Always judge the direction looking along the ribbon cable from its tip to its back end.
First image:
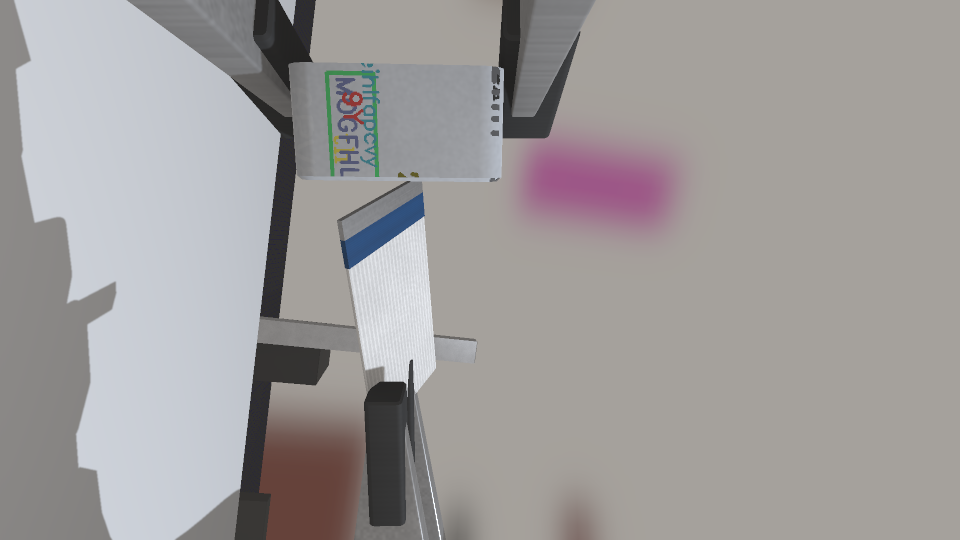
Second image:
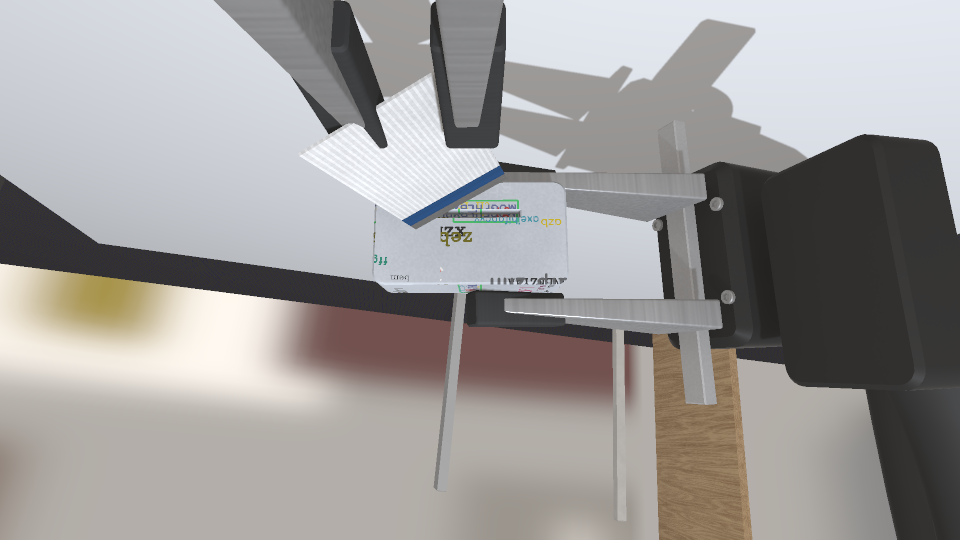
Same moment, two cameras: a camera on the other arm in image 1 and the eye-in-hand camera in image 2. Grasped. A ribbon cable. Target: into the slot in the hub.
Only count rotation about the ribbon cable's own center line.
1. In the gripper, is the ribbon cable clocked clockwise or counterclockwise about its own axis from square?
clockwise
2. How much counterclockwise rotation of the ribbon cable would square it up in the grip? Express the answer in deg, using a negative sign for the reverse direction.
25.7
